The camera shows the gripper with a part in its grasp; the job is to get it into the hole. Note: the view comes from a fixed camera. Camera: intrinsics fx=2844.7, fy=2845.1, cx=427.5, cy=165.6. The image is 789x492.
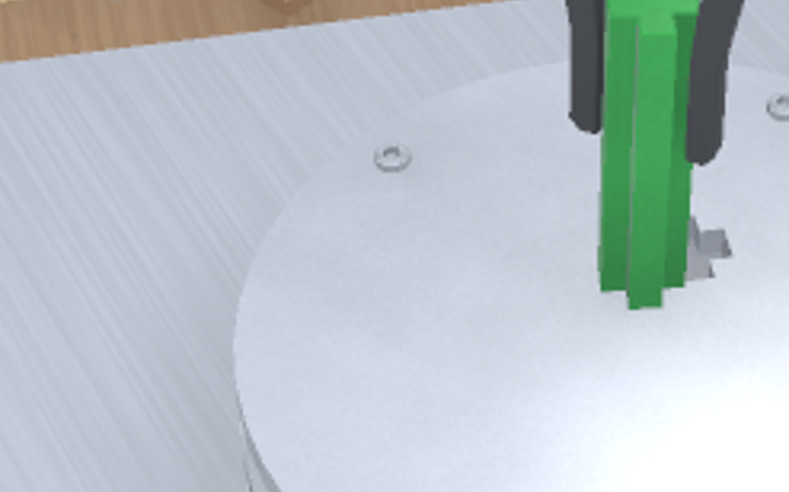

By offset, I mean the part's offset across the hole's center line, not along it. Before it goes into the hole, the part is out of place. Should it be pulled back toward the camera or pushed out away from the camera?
Pushed out

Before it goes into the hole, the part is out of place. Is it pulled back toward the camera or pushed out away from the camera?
Pulled back

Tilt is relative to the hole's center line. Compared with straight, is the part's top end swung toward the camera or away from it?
The top end is swung toward the camera.

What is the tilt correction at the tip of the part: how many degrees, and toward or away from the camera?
3° toward the camera

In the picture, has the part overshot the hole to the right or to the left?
It has overshot to the left.

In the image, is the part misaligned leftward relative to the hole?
Yes

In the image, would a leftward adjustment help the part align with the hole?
No

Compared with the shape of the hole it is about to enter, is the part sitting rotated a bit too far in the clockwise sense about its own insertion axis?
Yes

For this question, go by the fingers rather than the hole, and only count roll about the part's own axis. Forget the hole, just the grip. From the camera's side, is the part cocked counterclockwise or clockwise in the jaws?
counterclockwise

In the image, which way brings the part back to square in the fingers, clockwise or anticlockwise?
clockwise
